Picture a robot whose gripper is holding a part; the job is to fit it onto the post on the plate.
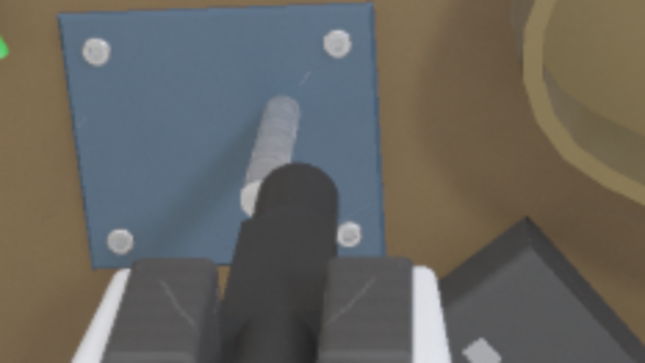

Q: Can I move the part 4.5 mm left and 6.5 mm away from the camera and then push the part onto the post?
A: No. Tilt the part's rear end 3.6° away from the camera, pivoting on its leading end. Then make that move, and slide it straight on.
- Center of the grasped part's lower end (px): [298, 200]
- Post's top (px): [261, 200]
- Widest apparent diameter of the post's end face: 41 px
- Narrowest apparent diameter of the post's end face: 37 px
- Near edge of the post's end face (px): [264, 182]
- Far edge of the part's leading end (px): [290, 237]
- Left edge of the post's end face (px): [240, 196]
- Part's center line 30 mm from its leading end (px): [280, 312]
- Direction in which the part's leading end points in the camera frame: [-0.01, -0.32, 0.95]
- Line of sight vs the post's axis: 25.7°
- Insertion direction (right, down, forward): [0.01, -0.38, 0.93]
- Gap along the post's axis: 11.4 mm
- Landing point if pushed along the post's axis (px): [305, 162]
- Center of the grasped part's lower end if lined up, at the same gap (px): [251, 240]
